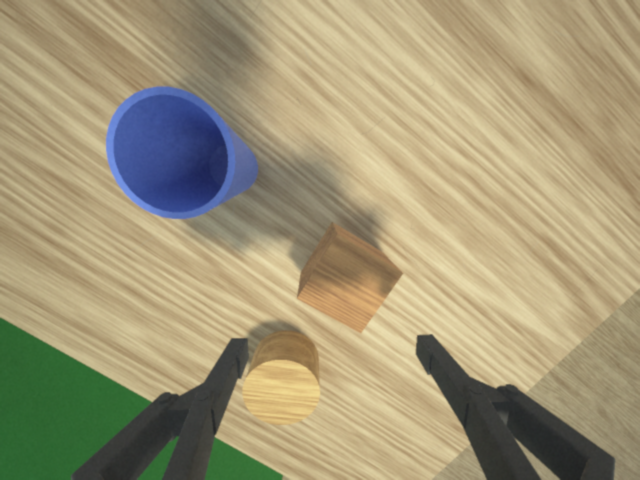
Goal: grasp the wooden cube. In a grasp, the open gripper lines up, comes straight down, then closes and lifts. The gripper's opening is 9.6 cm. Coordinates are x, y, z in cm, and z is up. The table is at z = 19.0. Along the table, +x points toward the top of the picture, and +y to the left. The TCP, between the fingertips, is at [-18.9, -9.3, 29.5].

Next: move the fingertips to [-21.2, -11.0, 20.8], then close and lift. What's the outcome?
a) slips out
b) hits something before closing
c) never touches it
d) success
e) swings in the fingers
a
